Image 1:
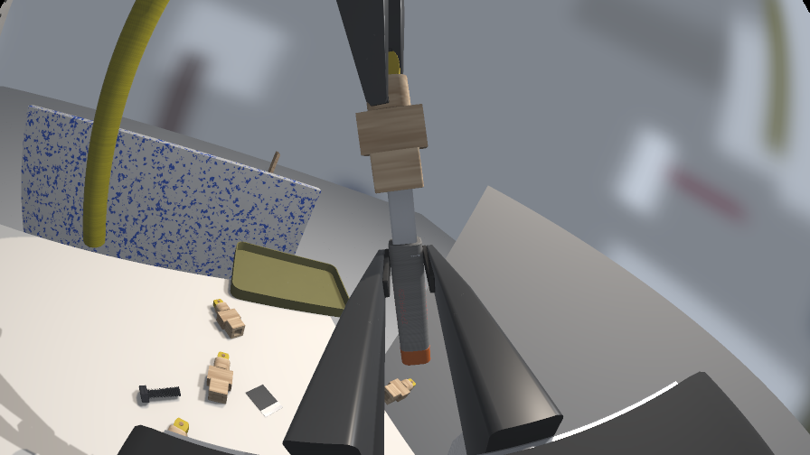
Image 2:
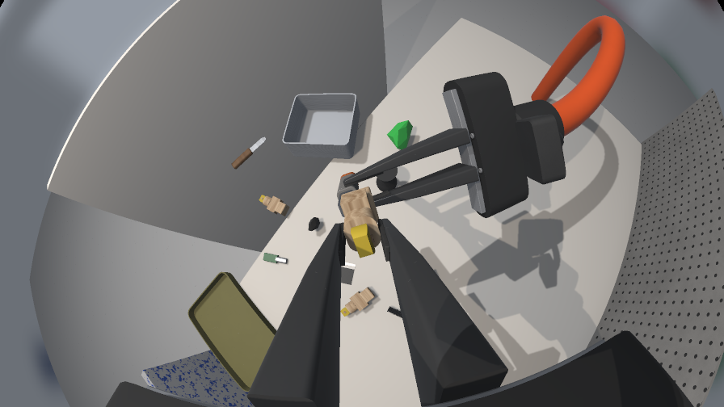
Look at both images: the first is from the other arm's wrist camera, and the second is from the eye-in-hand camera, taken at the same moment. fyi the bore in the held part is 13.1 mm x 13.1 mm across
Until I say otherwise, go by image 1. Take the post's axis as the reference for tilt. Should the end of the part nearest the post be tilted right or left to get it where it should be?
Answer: left

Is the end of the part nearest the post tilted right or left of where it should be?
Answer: right

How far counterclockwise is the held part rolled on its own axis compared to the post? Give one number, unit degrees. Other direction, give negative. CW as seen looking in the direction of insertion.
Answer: -2

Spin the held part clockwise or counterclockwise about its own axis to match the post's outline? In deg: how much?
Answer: counterclockwise, 2°

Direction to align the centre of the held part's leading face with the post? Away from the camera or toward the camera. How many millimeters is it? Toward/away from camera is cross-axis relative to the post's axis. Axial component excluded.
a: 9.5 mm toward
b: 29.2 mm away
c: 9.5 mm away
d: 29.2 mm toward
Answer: c

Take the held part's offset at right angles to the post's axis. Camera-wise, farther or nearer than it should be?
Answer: Nearer

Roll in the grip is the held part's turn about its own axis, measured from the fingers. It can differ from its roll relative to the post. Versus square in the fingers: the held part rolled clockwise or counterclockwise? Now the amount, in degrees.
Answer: counterclockwise, 12°

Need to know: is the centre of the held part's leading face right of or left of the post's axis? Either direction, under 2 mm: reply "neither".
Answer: neither

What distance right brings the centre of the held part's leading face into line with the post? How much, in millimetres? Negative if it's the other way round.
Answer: -0.1
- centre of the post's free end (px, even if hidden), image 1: (399, 188)
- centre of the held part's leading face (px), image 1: (400, 188)
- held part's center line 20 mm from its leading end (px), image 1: (394, 147)
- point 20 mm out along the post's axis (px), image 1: (396, 149)
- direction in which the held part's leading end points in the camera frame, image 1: [0.13, 0.96, 0.24]
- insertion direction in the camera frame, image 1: [0.09, 0.97, 0.24]
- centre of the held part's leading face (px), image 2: (359, 204)
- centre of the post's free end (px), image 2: (347, 207)
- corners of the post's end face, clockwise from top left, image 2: (336, 203), (352, 197), (358, 212), (342, 218)
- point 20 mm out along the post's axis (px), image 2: (347, 216)
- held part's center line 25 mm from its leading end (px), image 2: (360, 215)
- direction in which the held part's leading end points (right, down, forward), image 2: [-0.04, -0.34, 0.94]
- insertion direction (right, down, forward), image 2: [-0.03, -0.30, 0.95]
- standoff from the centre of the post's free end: 0.6 mm
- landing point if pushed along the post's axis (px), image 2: (359, 203)
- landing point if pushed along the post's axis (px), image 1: (400, 189)

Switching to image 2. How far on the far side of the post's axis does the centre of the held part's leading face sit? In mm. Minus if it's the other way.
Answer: -3.3

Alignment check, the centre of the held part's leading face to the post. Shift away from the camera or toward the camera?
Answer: away

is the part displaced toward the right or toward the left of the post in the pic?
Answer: toward the right
